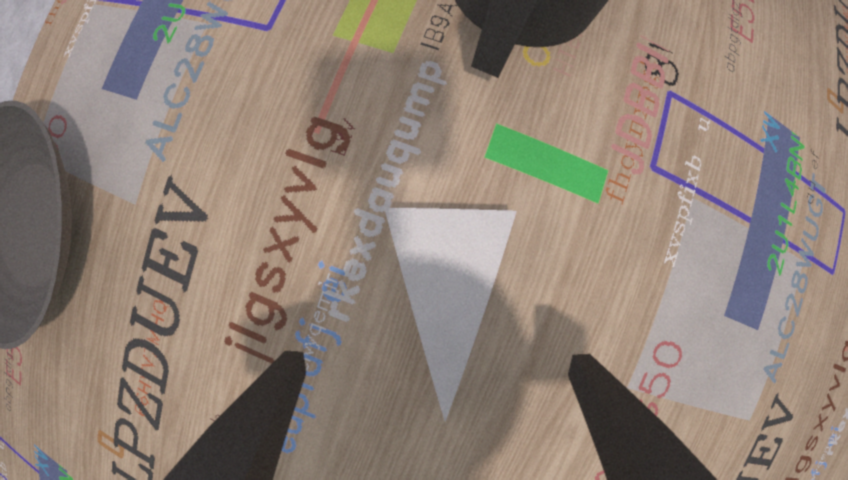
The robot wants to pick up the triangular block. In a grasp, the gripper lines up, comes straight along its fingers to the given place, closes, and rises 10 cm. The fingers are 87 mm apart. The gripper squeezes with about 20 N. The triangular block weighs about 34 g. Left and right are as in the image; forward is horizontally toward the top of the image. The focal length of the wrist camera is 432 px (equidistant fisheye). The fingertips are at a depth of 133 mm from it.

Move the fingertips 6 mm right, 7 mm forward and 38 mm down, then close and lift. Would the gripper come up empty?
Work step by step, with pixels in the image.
Open fingertips: (341, 319) and (553, 321)
Their height above the table: 12 mm
Way in: clear.
The fingers overlap it by 7 mm from their tips.
Width at the pads: 26 mm
Once gripped, the pads press on it about 15° from head-on.
Weight: about 34 g
Center of mass: (448, 281)
The pads can hold that.
Answer: No
